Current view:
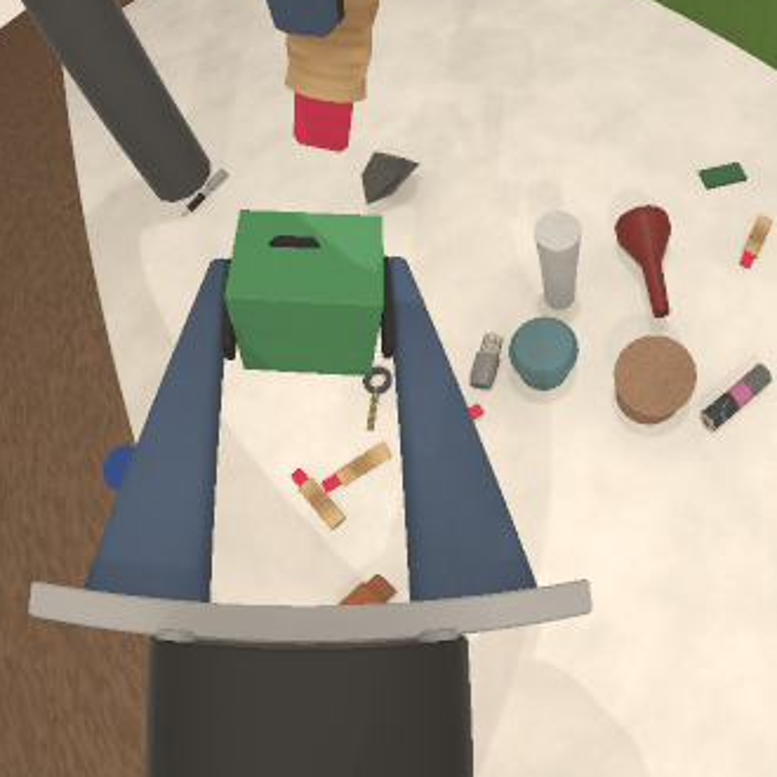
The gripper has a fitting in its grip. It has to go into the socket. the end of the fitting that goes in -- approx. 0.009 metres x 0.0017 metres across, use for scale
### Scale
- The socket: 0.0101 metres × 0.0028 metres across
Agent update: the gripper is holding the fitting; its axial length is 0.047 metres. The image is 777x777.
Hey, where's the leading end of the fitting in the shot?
(321, 145)

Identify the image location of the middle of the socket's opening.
(294, 241)

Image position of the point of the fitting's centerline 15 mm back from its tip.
(326, 71)

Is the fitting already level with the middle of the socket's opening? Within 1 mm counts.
no

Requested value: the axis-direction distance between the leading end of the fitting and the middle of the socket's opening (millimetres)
23.8 mm

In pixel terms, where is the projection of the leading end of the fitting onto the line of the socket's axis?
(289, 152)

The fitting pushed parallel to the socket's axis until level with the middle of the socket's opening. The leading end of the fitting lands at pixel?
(321, 235)

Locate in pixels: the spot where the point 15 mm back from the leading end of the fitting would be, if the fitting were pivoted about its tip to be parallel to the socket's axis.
(320, 71)

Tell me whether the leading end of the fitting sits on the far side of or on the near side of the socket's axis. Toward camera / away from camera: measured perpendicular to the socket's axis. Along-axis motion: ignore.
far side

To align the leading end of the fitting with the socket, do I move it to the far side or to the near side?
near side

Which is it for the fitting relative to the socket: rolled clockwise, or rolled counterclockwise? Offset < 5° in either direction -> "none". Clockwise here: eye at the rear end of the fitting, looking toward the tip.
clockwise

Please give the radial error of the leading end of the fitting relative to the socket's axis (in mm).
5.3 mm
